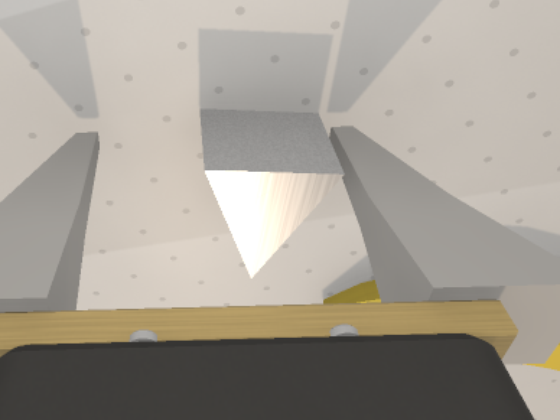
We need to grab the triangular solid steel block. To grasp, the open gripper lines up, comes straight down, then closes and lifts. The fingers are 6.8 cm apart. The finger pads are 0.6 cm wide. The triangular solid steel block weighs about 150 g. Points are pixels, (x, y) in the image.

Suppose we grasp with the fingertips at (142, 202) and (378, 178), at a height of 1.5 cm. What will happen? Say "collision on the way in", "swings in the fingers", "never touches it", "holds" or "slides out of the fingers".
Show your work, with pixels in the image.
Way in: clear.
The fingers overlap it by 0.9 cm from their tips.
Width at the pads: 2.4 cm
Once gripped, the pads press on it about 20° from head-on.
Weight: about 150 g
Center of mass: (258, 177), 0.2 cm horizontally from the middle of where it's gripped
The pads can hold that.
Answer: holds
